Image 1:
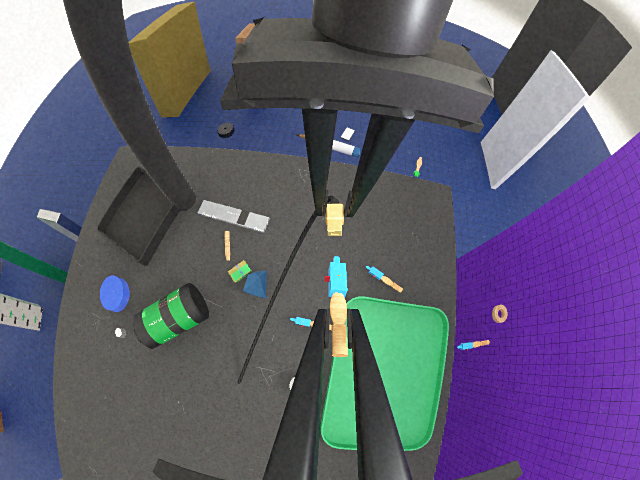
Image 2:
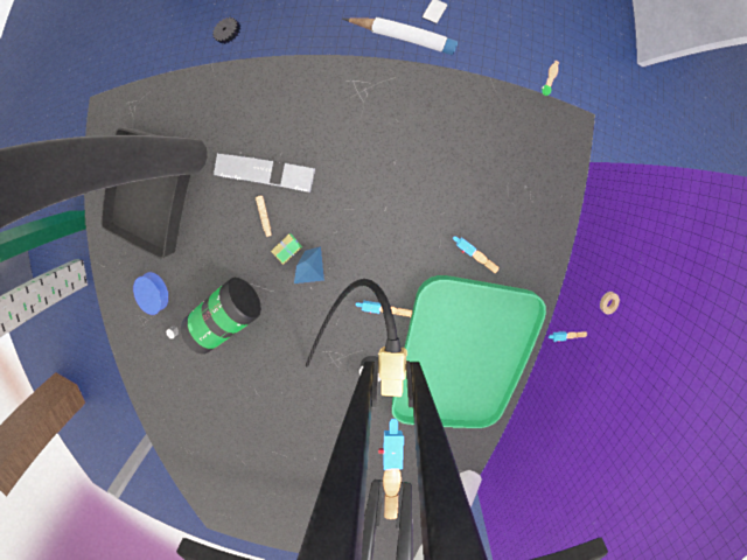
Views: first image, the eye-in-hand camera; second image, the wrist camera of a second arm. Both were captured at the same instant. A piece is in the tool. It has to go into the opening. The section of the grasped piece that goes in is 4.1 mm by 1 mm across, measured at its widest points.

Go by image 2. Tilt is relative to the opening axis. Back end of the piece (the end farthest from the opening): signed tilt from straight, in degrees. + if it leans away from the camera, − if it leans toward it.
-14.2°
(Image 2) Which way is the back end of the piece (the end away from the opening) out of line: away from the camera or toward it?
Toward it
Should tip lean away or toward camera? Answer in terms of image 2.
toward
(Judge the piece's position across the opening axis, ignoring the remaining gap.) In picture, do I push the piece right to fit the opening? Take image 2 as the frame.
No
